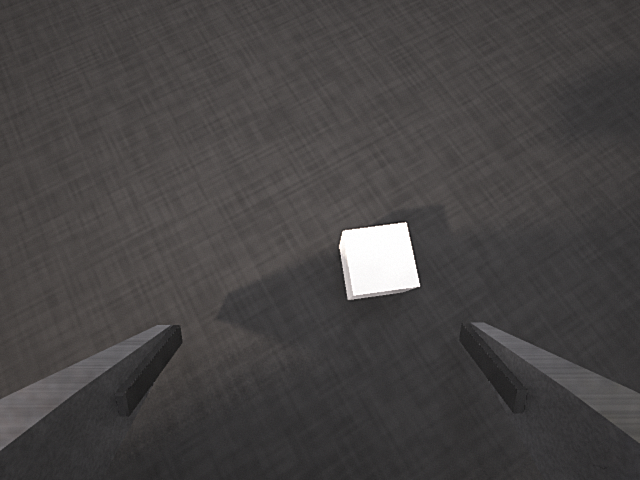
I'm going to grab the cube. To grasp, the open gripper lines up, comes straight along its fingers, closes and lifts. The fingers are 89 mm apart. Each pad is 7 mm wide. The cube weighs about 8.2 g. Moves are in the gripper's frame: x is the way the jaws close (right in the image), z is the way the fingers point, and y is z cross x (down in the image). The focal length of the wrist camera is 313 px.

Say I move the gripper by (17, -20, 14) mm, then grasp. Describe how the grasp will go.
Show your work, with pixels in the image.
Open fingertips: (242, 260) and (498, 258)
Their height above the table: 11 mm
Way in: clear.
The fingers overlap it by 13 mm from their tips.
Width at the pads: 21 mm
Once gripped, the pads press on it head-on.
Weight: about 8.2 g
Center of mass: (375, 263)
The pads can hold that.
Answer: It's held firmly, and lifts cleanly.
